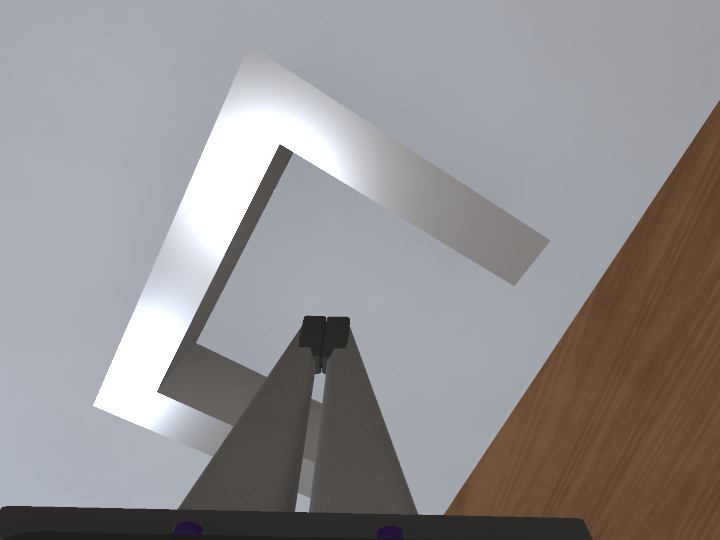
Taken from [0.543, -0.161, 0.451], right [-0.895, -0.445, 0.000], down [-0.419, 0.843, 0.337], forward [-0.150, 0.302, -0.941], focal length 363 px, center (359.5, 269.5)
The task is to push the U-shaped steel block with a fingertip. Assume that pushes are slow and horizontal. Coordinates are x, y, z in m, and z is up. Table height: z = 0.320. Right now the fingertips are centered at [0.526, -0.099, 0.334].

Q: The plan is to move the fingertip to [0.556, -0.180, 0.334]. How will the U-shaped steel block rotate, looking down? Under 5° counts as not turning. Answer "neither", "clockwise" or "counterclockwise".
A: counterclockwise

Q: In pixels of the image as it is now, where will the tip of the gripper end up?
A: [348, 51]

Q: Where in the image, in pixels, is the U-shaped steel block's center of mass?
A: [276, 291]
